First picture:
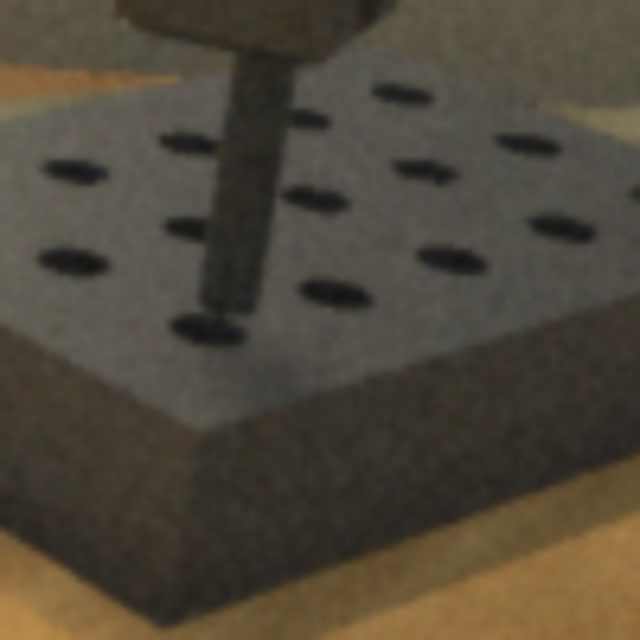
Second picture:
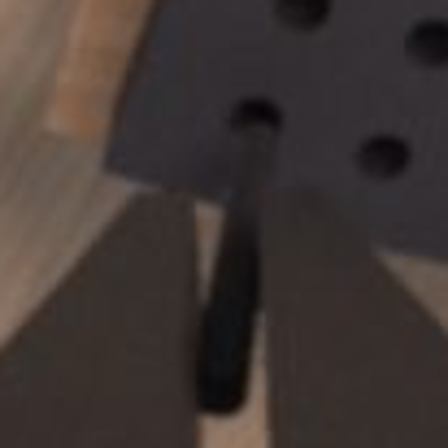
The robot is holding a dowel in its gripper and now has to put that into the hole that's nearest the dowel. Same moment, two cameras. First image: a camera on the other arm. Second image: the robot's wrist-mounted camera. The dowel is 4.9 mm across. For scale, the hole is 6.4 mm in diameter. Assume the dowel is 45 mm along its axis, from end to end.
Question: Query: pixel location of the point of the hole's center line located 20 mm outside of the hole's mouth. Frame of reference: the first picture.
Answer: [250, 97]
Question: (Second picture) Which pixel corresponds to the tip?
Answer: [257, 141]
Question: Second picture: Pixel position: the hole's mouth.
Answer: [255, 121]
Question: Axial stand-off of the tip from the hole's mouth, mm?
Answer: 2.7 mm
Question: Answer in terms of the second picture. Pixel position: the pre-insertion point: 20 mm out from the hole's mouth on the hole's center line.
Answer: [258, 214]
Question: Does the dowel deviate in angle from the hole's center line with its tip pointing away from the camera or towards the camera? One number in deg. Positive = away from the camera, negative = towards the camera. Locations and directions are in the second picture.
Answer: 0
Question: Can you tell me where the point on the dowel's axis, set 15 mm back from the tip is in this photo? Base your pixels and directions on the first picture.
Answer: [254, 133]
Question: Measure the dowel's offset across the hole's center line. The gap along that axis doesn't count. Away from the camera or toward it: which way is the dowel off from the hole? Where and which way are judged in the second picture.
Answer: away
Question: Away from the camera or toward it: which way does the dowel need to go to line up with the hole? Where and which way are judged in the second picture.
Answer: toward
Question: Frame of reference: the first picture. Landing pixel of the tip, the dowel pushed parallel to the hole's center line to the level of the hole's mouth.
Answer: [222, 333]
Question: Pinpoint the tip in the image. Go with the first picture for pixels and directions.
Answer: [227, 303]
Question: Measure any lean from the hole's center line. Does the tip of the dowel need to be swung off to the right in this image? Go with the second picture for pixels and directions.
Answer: No.
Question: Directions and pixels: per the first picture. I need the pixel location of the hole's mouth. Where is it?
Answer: [207, 330]
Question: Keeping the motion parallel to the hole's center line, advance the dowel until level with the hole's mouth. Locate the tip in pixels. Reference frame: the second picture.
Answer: [257, 130]
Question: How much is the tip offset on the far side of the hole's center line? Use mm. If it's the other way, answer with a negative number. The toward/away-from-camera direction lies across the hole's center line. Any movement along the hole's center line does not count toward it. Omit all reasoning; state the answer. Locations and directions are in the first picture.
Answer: -0.1
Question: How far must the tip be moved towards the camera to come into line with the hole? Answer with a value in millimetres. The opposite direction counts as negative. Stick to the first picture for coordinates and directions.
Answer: -0.1
